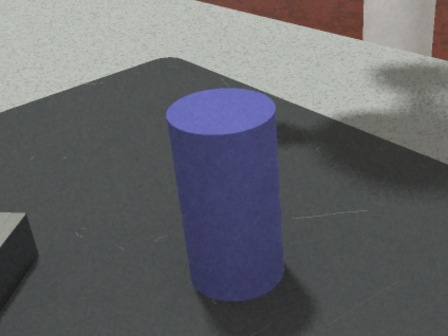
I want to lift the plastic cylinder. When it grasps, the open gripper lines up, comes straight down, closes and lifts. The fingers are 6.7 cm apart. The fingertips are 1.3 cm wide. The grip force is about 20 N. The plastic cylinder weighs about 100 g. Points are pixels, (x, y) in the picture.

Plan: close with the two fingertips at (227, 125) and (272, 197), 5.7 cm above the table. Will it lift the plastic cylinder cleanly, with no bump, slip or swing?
Yes
